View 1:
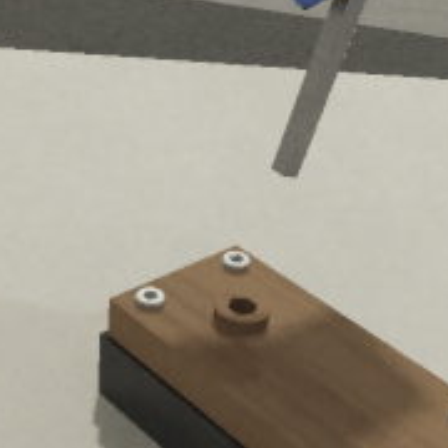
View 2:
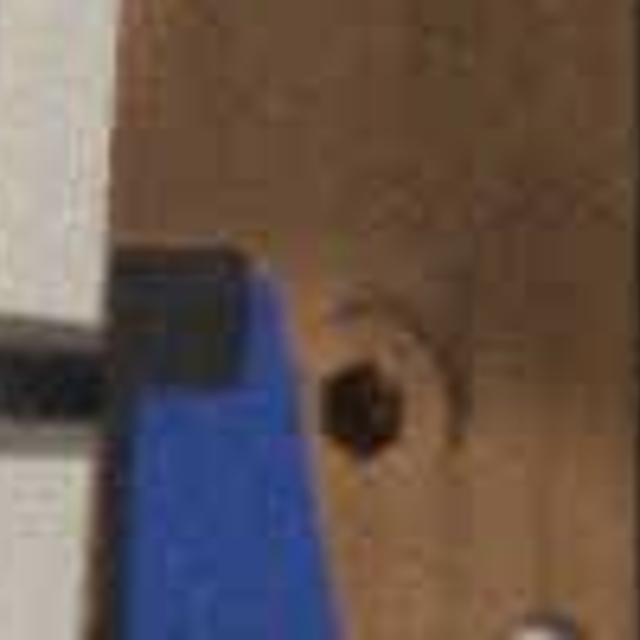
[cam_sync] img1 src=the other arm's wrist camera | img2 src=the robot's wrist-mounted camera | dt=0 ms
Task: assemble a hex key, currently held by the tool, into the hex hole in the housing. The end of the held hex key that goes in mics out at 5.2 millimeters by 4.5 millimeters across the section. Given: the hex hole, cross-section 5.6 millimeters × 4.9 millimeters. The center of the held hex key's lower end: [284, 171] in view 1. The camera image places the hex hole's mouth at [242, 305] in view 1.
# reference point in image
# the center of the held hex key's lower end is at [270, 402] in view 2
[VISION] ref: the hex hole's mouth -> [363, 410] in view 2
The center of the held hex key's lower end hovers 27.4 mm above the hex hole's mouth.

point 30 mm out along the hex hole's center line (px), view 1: [267, 154]
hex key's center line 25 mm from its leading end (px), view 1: [343, 16]

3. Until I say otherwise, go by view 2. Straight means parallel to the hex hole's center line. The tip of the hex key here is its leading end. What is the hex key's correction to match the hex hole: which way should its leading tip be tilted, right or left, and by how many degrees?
Left, 10 degrees
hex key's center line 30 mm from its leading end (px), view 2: [57, 387]
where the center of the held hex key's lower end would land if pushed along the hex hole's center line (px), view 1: [260, 308]

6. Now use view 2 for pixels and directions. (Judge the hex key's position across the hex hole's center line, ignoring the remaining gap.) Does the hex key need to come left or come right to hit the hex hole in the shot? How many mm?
Right, 2.0 mm

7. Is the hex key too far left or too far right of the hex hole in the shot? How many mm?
Left, 2.0 mm

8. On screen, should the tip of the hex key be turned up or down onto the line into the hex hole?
up

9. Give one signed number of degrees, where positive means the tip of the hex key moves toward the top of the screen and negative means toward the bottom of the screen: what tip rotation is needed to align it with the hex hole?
5
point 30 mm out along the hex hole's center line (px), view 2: [304, 465]
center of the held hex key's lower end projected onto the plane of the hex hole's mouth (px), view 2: [329, 361]

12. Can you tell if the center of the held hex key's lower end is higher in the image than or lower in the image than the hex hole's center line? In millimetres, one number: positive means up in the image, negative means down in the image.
2.6

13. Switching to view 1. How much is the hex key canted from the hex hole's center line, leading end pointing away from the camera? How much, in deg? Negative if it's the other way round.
-4

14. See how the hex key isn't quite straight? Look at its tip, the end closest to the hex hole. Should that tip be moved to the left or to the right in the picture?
Right

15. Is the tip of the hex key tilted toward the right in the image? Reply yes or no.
no
